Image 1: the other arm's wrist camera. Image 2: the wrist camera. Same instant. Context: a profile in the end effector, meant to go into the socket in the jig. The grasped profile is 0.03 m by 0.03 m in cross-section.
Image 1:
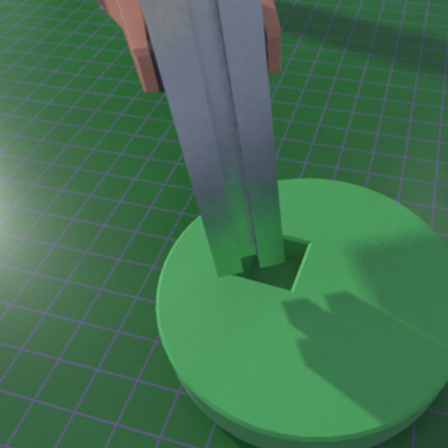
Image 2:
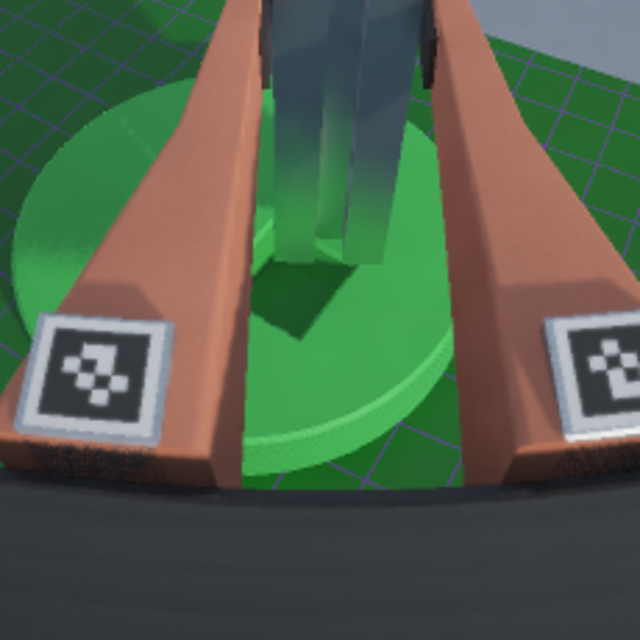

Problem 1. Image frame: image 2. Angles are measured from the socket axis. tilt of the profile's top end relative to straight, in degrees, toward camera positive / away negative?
+3°
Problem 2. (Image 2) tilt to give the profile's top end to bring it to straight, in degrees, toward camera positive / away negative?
-3°
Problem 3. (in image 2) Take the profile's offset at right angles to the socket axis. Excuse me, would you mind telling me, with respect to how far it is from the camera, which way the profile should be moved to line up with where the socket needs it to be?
Nearer the camera
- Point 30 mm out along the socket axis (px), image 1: (269, 217)
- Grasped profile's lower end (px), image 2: (328, 220)
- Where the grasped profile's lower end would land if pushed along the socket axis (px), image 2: (328, 261)
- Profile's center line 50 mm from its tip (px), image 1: (228, 157)
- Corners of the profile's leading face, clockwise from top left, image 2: (278, 177), (378, 180), (382, 264), (274, 261)
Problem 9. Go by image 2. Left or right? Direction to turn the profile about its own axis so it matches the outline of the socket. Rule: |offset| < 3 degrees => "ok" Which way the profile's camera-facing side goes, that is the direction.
Left
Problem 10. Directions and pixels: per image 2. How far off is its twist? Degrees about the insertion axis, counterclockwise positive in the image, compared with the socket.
+32
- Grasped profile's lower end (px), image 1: (245, 245)
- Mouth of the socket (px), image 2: (285, 276)
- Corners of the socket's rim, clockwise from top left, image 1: (254, 229), (308, 242), (290, 289), (232, 273)
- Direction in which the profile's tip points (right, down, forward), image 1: [0.08, 0.63, 0.77]
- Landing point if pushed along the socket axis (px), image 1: (248, 272)
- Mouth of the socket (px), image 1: (271, 257)
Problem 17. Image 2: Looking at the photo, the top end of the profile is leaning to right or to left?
right
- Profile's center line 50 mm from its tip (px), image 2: (337, 105)
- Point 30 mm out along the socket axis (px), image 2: (281, 217)
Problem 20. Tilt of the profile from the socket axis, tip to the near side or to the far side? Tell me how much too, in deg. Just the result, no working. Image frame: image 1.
Near side, 3 degrees
